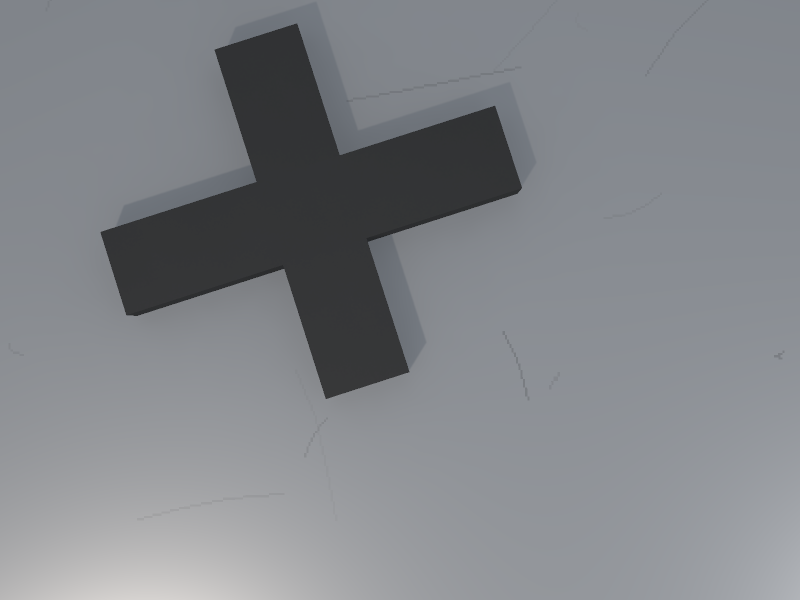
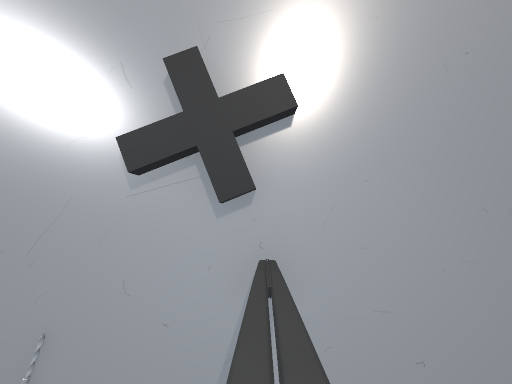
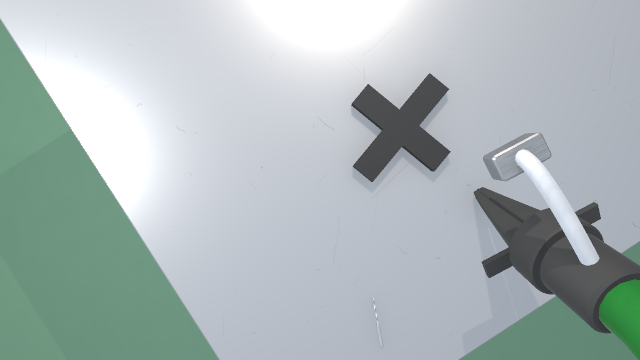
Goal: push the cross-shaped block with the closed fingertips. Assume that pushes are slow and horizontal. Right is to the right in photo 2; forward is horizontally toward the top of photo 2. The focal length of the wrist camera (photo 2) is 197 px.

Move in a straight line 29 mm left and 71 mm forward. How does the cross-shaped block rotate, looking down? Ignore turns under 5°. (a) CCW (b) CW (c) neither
c
